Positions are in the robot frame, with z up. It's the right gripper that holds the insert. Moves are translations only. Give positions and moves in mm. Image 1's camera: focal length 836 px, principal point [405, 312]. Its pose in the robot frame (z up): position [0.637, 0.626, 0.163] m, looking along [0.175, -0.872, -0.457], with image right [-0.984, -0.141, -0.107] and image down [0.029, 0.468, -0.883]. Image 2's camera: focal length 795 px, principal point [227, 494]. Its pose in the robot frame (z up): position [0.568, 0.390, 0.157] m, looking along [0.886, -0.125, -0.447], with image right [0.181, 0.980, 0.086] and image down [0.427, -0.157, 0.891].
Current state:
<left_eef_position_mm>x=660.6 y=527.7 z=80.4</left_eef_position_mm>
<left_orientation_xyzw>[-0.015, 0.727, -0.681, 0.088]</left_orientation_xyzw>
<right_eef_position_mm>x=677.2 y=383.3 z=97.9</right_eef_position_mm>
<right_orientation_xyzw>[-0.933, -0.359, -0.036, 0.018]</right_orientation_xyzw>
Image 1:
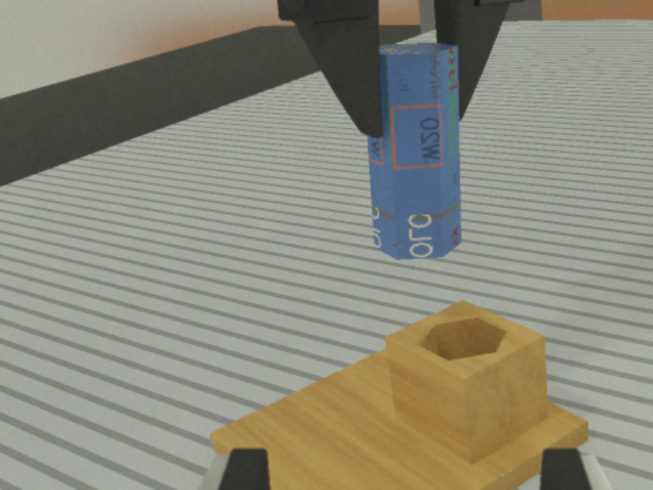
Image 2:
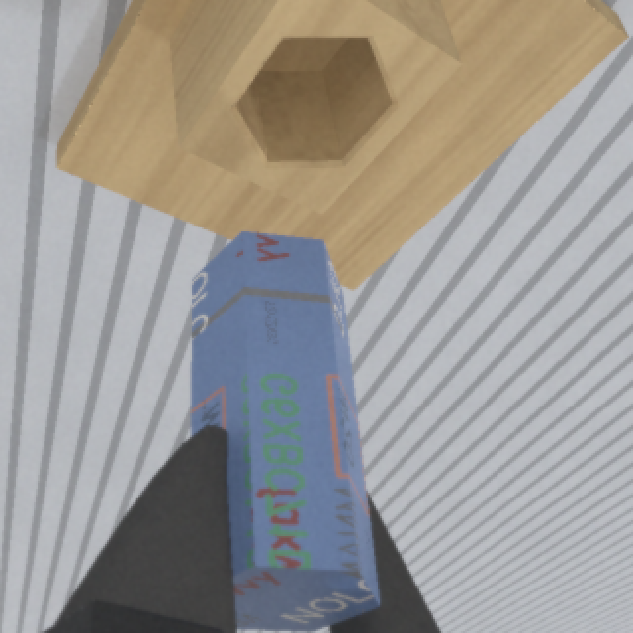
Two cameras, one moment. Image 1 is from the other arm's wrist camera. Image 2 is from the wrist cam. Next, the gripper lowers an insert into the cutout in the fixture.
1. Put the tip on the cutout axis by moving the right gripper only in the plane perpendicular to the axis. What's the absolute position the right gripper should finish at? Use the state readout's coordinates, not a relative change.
x=663.7 y=396.3 z=97.9
